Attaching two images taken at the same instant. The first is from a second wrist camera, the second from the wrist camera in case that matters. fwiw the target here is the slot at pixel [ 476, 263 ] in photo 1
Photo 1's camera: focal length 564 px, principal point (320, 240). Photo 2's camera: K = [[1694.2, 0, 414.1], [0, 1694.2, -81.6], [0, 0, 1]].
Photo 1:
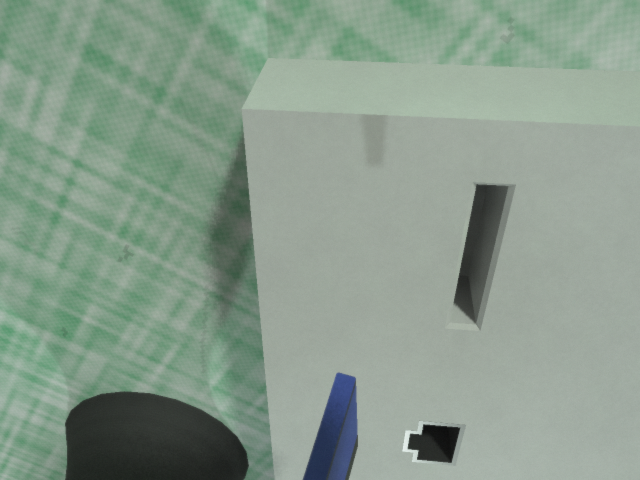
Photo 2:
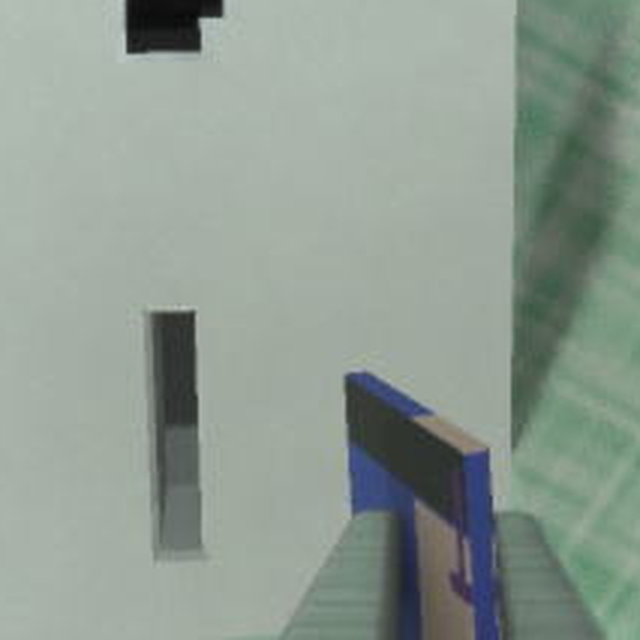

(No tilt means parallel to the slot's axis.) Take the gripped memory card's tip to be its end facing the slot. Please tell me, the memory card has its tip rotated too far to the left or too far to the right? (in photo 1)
Too far to the right.

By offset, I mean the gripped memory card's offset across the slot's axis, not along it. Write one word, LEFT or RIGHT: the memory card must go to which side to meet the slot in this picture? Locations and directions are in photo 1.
RIGHT

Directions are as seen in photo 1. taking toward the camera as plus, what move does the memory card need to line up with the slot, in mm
+2.9 mm

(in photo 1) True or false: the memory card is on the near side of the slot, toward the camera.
False

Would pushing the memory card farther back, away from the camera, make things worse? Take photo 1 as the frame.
Yes

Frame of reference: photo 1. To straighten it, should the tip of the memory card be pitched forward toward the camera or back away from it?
The tip should be pitched back away from the camera.

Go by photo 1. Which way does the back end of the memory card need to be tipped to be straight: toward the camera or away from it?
The back end needs to be tipped toward the camera.
